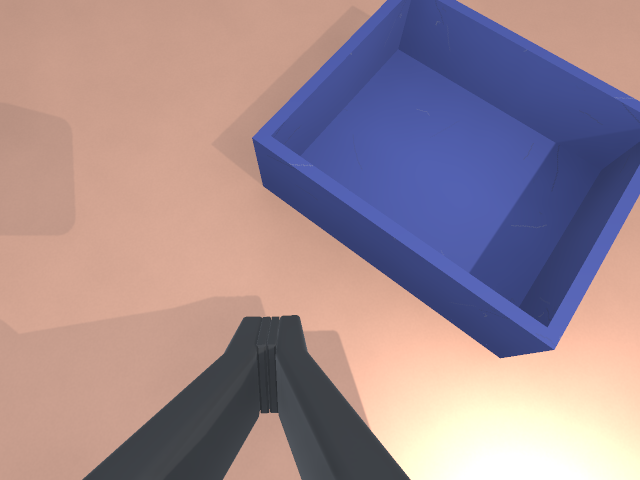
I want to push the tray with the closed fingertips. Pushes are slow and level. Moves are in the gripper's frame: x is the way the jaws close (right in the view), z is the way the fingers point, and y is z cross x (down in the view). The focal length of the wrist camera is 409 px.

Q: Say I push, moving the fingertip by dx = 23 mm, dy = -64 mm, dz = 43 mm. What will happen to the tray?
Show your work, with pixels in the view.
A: The push goes from [272, 346] to [338, 115].
In the view, it goes mostly up.
The center of mass is at [449, 164]. Projected to the push's height, it's at [455, 154].
The push's line passes left of the center of mass.
Pushing up, left of the center of mass, turns it clockwise.
Answer: It slides, and turns clockwise by about 30° (seen from above).

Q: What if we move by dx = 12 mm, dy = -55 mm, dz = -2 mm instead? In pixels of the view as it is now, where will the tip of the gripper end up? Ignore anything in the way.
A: [312, 145]

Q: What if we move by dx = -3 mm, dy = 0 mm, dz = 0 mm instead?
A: [262, 347]
